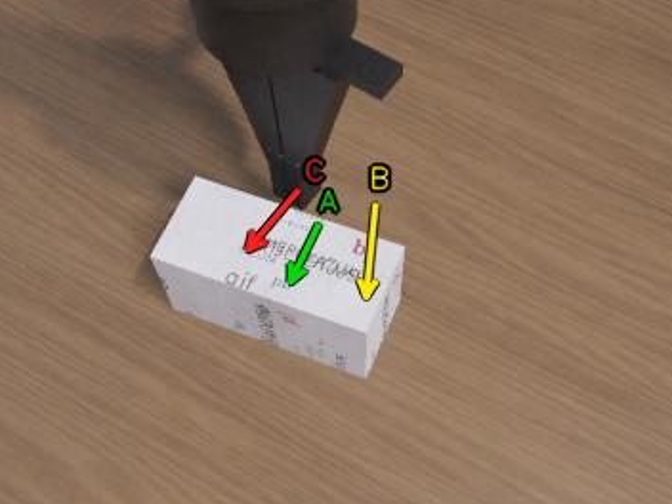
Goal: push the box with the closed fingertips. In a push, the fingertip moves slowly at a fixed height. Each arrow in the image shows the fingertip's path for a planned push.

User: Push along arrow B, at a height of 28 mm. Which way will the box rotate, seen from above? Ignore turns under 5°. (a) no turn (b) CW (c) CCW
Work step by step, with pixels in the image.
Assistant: The push goes from (375, 205) to (366, 296).
In the image, it goes mostly down.
The center of mass is at (282, 279). Projected to the push's height, it's at (281, 274).
The push's line passes right of the center of mass.
Pushing down, right of the center of mass, turns it clockwise.
Answer: b
